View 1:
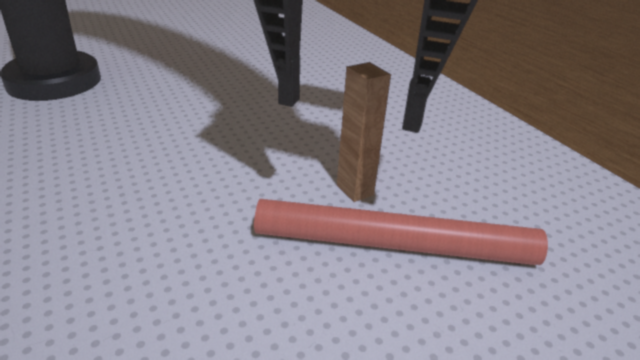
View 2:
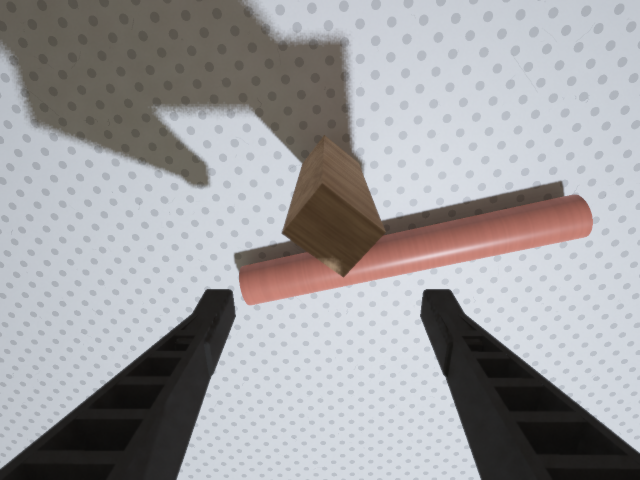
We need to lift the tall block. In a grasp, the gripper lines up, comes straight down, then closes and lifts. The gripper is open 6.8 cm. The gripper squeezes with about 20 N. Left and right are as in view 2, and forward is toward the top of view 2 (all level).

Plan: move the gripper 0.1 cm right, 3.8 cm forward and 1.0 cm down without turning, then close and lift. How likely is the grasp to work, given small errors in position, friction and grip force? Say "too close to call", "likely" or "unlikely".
too close to call

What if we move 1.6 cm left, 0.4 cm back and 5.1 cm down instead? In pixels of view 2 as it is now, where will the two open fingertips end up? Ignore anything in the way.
[227, 254] and [363, 253]

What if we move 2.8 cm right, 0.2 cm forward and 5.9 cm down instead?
[316, 236] and [450, 236]
